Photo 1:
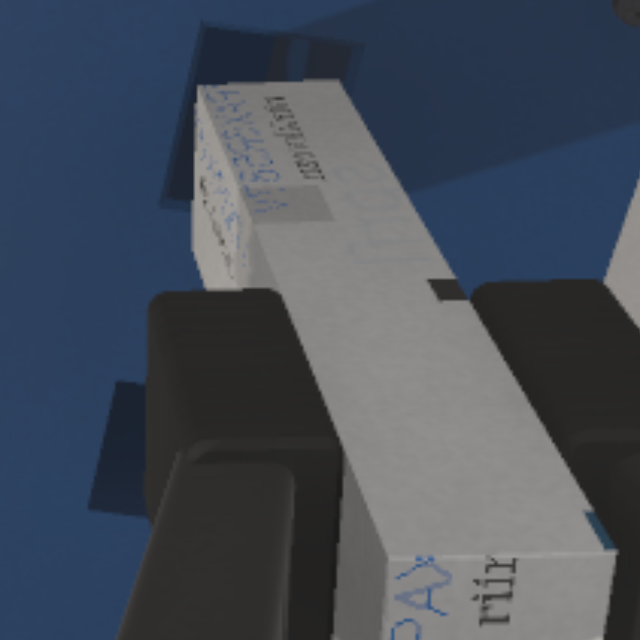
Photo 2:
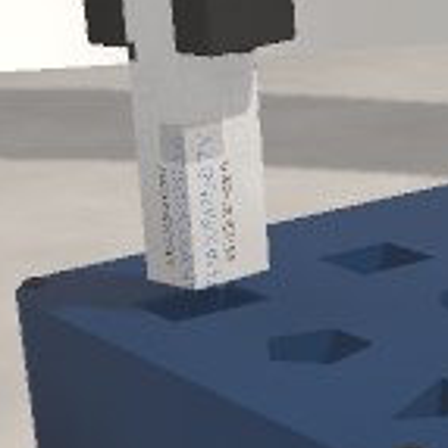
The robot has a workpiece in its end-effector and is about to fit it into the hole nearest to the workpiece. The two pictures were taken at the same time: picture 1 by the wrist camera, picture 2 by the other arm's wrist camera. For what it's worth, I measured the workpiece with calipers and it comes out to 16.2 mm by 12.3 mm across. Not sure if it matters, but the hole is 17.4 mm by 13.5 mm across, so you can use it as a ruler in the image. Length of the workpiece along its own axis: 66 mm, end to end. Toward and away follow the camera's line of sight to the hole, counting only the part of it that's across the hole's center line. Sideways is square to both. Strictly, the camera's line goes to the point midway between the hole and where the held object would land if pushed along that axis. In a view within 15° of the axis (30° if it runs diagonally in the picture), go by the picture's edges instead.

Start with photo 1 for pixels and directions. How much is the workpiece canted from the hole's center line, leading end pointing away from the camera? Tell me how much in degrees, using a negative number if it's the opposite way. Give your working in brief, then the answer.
If it were straight, the workpiece would be seen about 27° from end-on
It's seen about 28° from end-on
Its back end leans 28 - 27 = 1° farther from the camera, so its leading end points closer to the camera
Answer: -1
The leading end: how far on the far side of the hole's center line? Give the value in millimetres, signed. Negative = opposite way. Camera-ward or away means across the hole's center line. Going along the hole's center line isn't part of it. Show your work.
Photo 1: leading end at (263,164), hole at (259,127)
Photo 2: leading end at (208,275), hole at (201,300)
Let g be the gap along the axis, d the offset away from photo 1's camera, and s the offset to the right in photo 1
s ≈ -1.1 mm
In photo 1 it looks 3.2 mm out along the axis: 0.43 g + 0.9 d + 0.01 s = 3.2
In photo 2 it looks 4.2 mm out along the axis: 0.96 g + 0.25 d + 0.12 s = 4.2
Solving: g = 4.1 mm, d = 1.6 mm
Answer: 1.6
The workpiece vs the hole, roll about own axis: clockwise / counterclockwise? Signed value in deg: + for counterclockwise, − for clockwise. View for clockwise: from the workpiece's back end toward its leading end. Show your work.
Across its leading end, its midline runs from (194,167) to (332,161)
Matched to the hole, that would run from (195,155) to (330,173)
So it's rolled about 11° counterclockwise
Answer: 11
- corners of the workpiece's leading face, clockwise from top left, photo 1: (196,84), (337,79), (326,241), (191,246)
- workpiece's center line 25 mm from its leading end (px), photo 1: (325,304)
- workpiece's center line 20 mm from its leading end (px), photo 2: (199,155)
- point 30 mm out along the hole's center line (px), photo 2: (184,121)
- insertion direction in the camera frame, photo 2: [0.07, 0.90, 0.43]
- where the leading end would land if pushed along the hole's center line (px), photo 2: (210,298)
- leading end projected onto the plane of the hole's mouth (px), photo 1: (254,146)
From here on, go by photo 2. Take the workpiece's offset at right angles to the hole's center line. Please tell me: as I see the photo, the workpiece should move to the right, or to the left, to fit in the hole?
To the left
